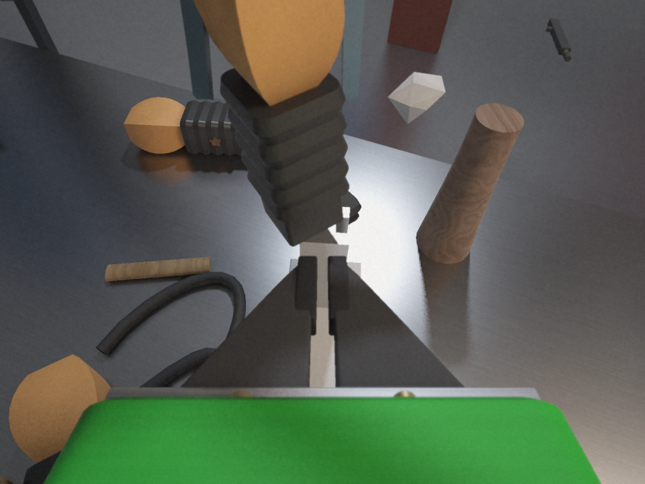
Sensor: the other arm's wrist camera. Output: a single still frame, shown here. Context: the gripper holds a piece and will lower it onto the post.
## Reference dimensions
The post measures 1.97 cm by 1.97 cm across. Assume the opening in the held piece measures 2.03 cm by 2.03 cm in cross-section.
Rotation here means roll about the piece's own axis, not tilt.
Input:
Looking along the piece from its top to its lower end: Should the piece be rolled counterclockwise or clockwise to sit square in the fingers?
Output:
Clockwise
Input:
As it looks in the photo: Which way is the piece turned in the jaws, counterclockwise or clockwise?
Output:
Counterclockwise
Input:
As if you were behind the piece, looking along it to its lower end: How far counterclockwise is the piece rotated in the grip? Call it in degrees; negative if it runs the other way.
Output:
30
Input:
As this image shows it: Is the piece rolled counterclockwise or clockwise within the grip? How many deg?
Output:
30° counterclockwise
